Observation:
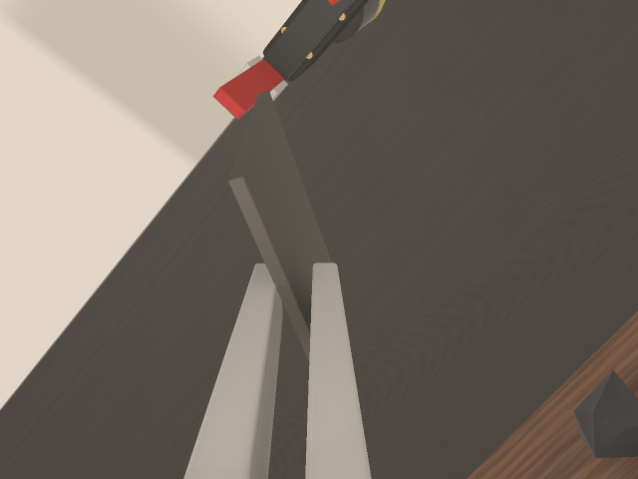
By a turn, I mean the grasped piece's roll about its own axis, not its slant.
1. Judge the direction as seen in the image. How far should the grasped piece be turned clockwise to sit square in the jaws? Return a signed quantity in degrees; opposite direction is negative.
+17
